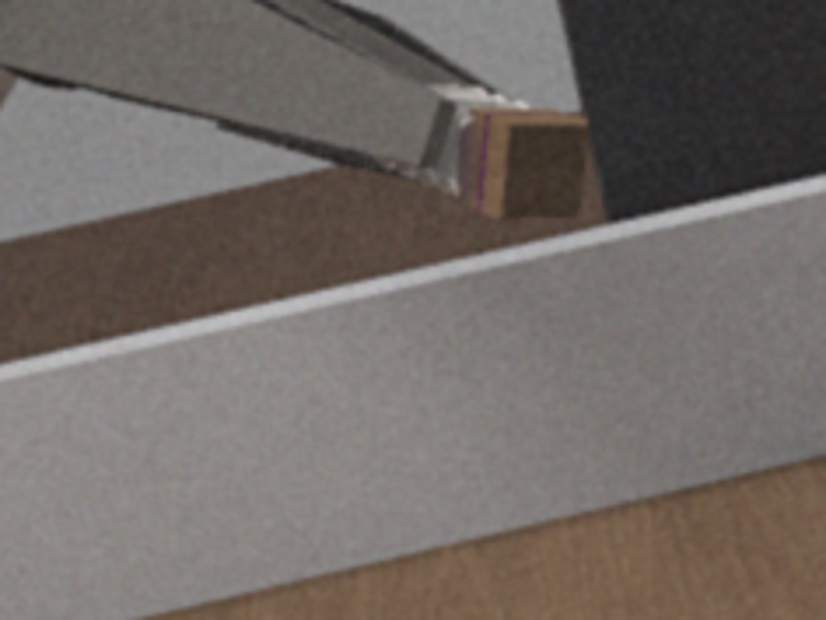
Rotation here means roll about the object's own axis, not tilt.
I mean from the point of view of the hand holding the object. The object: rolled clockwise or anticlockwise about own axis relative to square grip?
clockwise

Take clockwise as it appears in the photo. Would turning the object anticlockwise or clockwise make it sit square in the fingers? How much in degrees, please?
16 degrees clockwise

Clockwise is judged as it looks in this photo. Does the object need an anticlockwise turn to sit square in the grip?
no
